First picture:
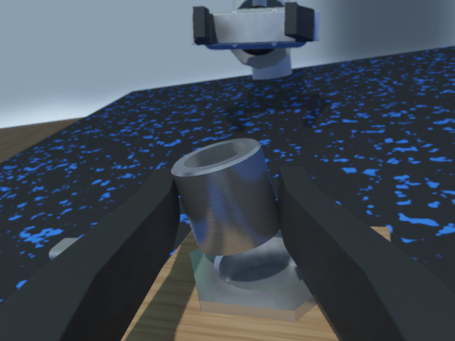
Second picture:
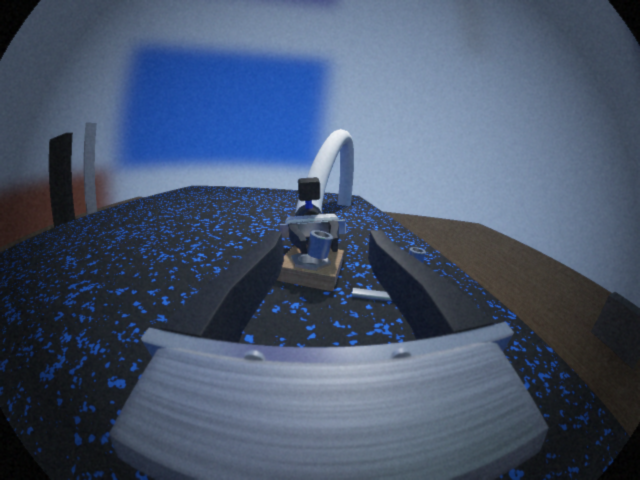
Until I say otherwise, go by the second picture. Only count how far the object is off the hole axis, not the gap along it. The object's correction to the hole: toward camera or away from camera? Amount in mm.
Away from camera, 3.2 mm.
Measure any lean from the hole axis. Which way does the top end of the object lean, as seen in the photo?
Right
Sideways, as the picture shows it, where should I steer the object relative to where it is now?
Further left
